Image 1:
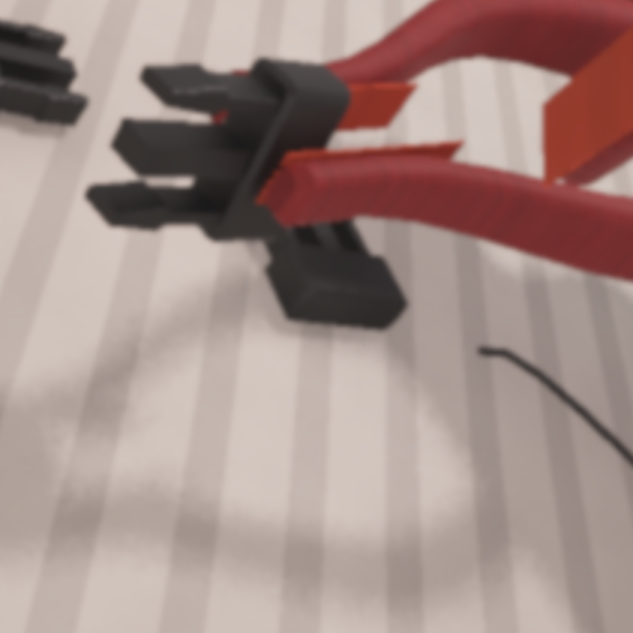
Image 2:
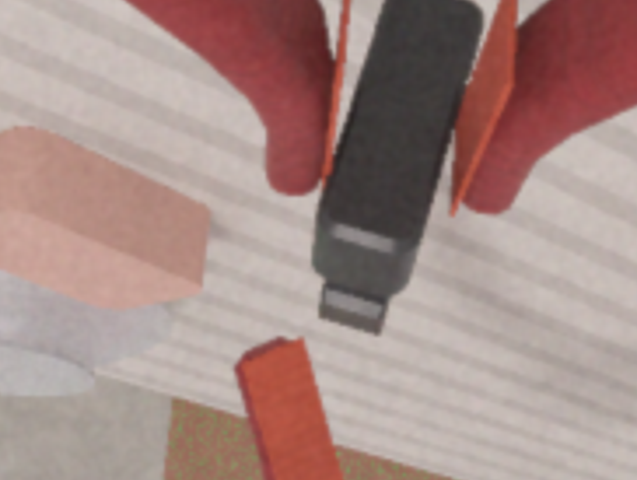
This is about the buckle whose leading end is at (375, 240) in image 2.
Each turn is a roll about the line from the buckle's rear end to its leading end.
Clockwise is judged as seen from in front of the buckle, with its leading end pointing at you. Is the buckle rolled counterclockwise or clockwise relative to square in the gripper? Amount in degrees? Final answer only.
Counterclockwise, 11.7°
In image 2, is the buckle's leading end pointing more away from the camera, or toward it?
Away
